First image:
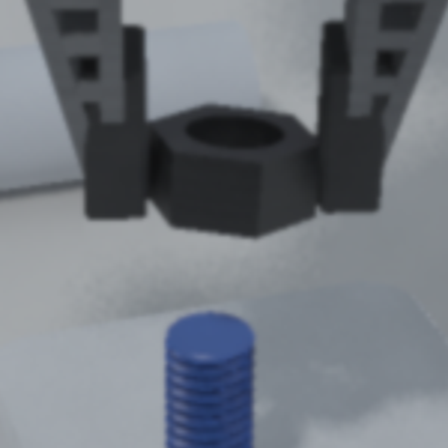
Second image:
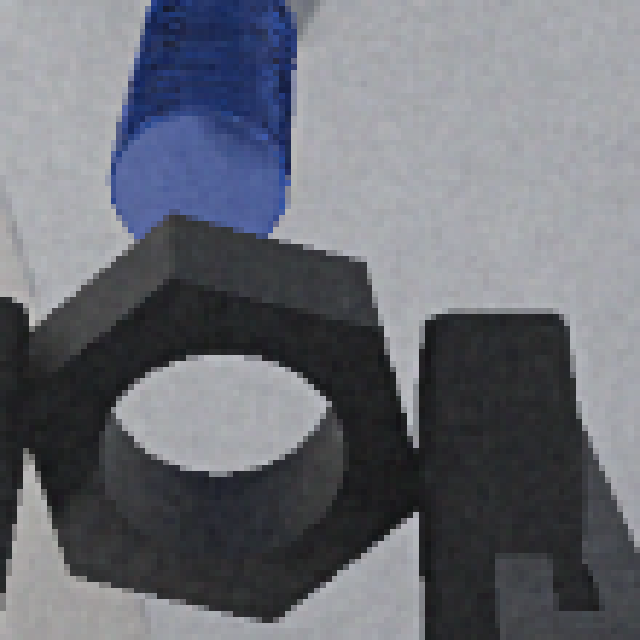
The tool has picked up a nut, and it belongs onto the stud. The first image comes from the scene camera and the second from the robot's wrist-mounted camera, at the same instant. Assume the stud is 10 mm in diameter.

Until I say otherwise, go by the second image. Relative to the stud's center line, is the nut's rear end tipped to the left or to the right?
Right
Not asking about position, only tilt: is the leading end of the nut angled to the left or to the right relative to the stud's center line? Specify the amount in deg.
Left, 3°
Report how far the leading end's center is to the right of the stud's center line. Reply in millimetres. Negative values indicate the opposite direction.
2.2
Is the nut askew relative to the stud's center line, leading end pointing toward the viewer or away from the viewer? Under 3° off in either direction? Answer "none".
Away
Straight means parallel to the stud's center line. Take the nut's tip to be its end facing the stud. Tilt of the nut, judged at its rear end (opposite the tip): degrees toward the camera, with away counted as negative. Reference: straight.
7°
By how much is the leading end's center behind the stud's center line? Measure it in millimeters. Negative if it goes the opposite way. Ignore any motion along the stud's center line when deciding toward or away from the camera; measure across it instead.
1.9
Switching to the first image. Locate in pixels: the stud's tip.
[209, 333]
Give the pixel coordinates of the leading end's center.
[229, 208]
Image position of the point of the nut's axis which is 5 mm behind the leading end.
[232, 163]
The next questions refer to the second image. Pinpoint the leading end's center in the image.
[219, 379]
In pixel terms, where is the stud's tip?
[197, 189]
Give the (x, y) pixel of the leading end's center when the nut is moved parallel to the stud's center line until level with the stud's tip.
[235, 224]
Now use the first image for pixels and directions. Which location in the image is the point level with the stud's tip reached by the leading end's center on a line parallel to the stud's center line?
[229, 342]
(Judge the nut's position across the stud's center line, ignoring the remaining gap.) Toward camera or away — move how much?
2.0 mm away from the camera.
